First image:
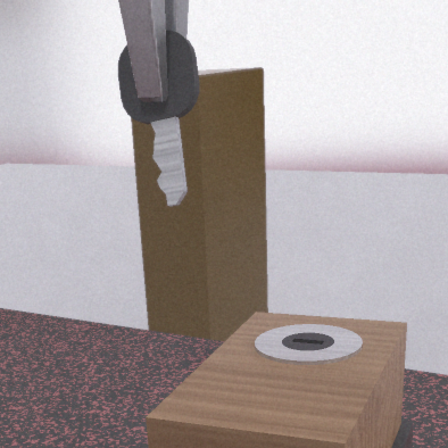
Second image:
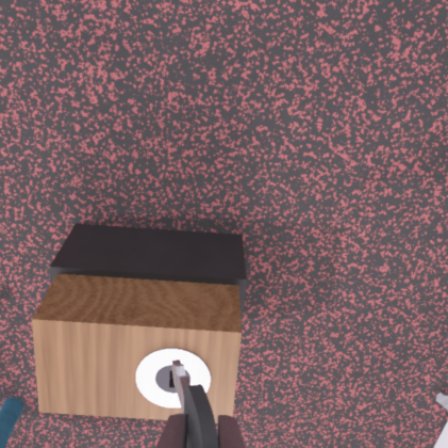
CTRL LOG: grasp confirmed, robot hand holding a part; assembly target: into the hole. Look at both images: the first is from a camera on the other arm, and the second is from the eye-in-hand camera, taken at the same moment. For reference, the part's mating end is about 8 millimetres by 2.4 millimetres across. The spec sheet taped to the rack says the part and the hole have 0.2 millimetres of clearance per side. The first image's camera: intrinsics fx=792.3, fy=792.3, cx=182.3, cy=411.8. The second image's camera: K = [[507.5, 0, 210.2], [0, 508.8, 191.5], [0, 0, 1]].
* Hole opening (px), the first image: (307, 341)
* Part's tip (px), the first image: (173, 205)
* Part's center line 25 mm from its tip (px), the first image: (161, 109)
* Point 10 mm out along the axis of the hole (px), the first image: (308, 305)
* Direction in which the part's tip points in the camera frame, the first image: [0.12, 0.98, 0.14]
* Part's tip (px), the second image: (175, 363)
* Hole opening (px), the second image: (173, 379)
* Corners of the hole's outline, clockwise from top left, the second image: (169, 370), (177, 370), (176, 387), (169, 387)
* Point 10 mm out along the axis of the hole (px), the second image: (170, 398)
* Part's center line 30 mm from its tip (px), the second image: (197, 431)
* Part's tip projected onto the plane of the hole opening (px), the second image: (183, 295)
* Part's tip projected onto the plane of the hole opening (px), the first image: (181, 328)
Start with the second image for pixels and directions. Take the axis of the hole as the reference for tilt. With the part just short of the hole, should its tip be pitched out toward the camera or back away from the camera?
Out toward the camera
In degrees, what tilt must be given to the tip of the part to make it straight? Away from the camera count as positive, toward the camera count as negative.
-11°
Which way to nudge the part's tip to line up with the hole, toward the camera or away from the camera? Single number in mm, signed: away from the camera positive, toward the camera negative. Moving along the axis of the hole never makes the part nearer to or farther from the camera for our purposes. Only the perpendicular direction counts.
38.1
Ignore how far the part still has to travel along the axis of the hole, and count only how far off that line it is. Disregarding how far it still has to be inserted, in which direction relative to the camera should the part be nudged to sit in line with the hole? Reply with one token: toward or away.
away
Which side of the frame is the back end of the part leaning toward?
Right
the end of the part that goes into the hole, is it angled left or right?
left
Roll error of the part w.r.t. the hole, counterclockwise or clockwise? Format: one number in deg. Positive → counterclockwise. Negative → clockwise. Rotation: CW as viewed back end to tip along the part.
2
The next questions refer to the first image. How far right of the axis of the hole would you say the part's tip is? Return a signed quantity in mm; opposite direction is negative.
-34.9
